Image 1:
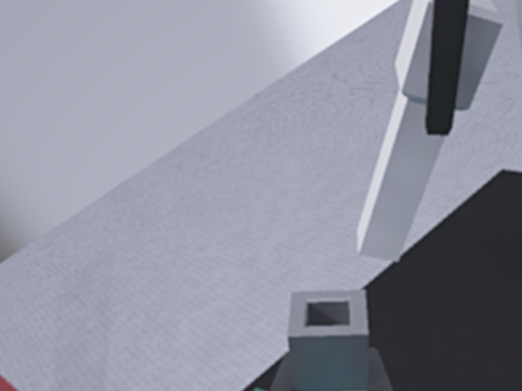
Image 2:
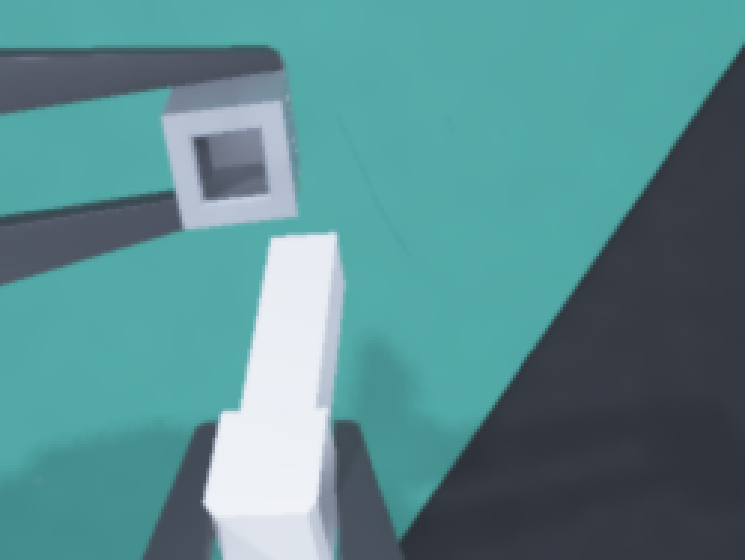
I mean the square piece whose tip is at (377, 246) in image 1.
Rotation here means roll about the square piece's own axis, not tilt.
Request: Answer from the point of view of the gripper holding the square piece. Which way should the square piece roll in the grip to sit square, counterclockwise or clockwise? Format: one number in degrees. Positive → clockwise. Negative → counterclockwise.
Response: 8.1
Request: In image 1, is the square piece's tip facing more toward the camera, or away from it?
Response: away
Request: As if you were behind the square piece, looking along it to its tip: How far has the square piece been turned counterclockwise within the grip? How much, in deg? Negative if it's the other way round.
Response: 8.1
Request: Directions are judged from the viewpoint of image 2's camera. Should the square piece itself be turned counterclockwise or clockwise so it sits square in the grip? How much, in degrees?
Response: 8.1 degrees clockwise
